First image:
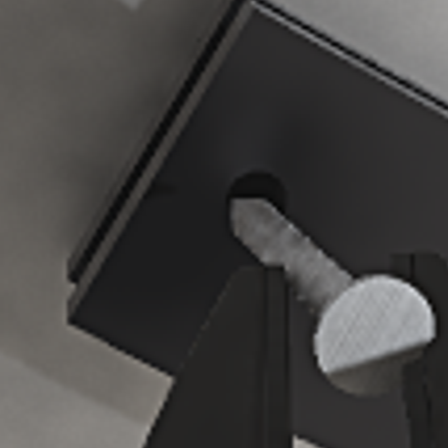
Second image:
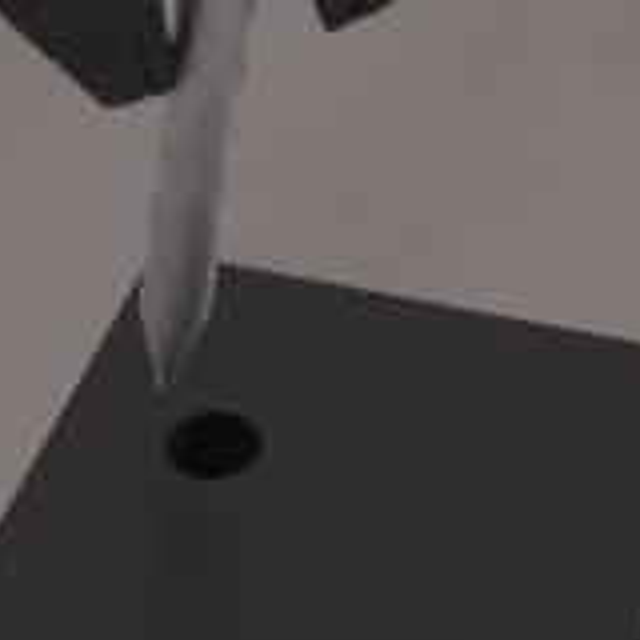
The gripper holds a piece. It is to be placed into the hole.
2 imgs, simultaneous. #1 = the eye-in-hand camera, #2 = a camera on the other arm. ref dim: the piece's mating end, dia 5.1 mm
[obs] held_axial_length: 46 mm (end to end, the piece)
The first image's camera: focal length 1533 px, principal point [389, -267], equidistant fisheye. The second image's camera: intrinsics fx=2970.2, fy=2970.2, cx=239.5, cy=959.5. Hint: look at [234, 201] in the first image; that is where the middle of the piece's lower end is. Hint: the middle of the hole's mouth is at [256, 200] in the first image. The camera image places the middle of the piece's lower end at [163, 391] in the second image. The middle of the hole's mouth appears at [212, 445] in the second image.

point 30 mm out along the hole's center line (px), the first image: [291, 284]
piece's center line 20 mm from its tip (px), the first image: [287, 253]
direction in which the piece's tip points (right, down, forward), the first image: [-0.37, 0.01, 0.93]
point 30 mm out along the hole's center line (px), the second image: [187, 109]
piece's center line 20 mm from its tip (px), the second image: [193, 163]
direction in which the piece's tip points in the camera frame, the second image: [-0.12, 0.64, 0.76]
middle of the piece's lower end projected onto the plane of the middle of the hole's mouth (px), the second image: [167, 440]
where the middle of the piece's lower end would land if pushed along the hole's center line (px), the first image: [230, 190]
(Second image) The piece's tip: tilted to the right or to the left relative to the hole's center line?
left
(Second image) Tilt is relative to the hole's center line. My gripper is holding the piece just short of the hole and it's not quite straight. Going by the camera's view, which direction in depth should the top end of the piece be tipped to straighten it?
Toward the camera
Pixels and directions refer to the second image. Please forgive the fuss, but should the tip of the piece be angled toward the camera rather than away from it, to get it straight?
No
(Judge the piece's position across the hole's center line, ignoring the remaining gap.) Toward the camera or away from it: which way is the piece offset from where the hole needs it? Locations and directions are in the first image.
Toward
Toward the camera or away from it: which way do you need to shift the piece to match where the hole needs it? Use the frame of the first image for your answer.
Away
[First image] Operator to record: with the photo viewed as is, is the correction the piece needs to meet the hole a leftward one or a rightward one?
Rightward
